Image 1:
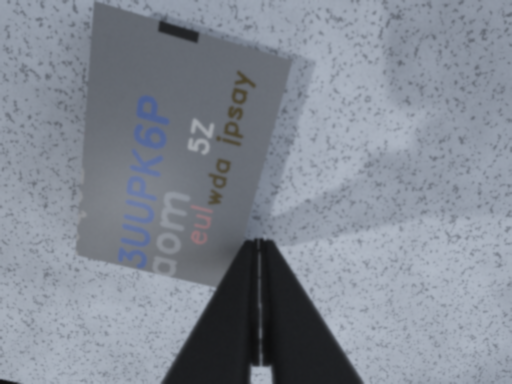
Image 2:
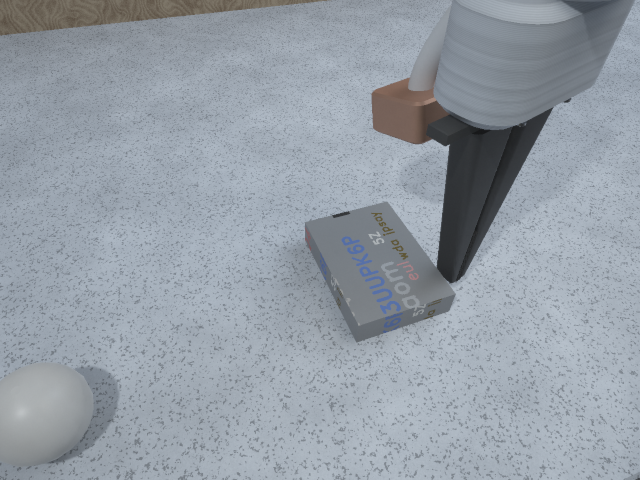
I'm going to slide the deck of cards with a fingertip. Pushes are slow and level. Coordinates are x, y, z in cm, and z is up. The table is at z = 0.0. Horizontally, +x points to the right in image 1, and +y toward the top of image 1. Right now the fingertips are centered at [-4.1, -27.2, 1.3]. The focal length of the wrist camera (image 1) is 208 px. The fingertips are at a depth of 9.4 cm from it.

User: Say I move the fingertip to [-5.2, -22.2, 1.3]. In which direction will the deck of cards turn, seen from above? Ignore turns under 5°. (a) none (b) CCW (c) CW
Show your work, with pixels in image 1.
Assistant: The push goes from [259, 252] to [233, 135].
In image 1, it goes mostly up.
The center of mass is at [180, 165].
The push's line passes right of the center of mass.
Pushing up, right of the center of mass, turns it counterclockwise.
Answer: b
